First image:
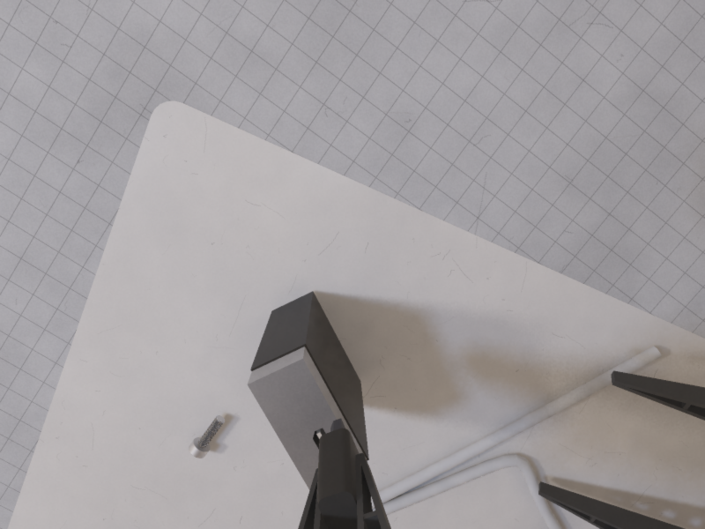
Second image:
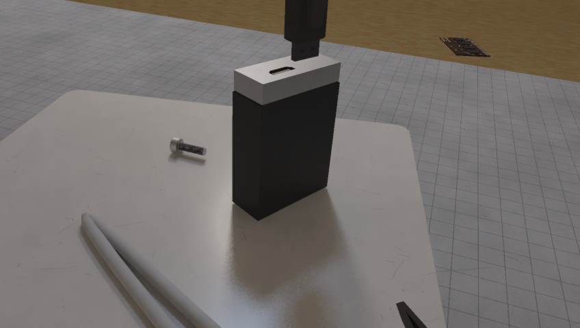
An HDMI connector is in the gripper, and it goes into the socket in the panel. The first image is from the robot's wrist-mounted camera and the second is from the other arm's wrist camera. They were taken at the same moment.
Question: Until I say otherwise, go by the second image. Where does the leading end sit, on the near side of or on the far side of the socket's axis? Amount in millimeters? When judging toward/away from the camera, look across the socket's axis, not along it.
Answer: near side, 3 mm
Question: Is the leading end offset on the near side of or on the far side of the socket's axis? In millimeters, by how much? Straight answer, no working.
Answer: near side, 3 mm
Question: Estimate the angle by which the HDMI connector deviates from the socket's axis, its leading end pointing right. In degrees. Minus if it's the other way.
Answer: 1.4
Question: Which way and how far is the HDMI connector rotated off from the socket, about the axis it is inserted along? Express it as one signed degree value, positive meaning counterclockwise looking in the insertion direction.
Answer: -5.3°
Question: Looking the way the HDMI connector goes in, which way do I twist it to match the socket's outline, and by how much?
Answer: Counterclockwise, 5.3°
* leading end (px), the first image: [342, 437]
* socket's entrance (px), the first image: [325, 447]
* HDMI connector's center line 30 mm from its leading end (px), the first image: [344, 502]
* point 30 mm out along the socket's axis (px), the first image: [323, 507]
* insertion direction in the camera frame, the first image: [-0.03, -0.24, 0.97]
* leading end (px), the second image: [303, 57]
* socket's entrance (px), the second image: [281, 70]
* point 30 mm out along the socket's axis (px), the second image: [284, 5]
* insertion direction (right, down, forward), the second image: [-0.06, 0.85, 0.52]
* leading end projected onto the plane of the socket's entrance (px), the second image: [302, 73]
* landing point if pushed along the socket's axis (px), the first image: [341, 424]
